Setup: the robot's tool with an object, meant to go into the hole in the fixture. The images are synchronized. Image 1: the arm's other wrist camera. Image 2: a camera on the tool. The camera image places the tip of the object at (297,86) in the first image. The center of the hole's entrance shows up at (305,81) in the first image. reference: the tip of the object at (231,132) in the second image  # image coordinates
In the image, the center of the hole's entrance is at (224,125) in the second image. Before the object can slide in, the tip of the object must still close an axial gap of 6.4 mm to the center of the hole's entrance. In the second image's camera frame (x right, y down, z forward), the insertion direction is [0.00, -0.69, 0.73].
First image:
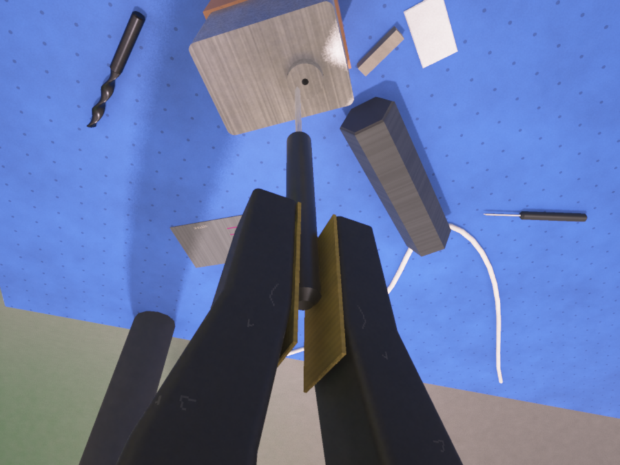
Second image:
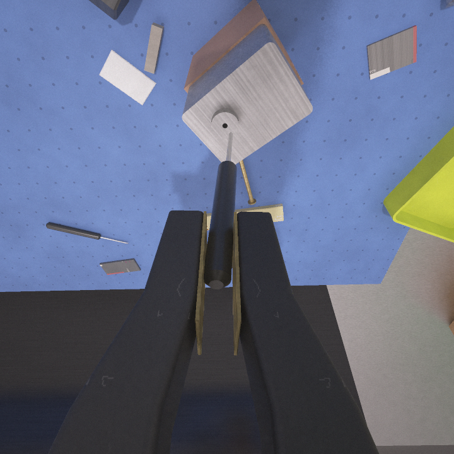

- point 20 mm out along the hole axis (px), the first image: (304,108)
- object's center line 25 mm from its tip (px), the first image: (298,127)
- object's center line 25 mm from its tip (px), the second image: (228,159)
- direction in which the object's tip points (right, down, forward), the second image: [0.05, -0.66, 0.75]
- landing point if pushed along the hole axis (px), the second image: (230,125)
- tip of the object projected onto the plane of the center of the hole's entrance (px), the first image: (297,79)
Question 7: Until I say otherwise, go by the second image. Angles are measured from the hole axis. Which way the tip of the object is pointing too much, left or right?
It points too much to the right.
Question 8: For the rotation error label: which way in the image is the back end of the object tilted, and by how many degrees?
Left, 3°
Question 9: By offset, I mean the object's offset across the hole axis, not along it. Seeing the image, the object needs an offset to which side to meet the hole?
The left
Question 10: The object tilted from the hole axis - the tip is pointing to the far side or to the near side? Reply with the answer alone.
far side
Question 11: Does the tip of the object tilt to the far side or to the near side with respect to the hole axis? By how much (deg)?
far side, 2°
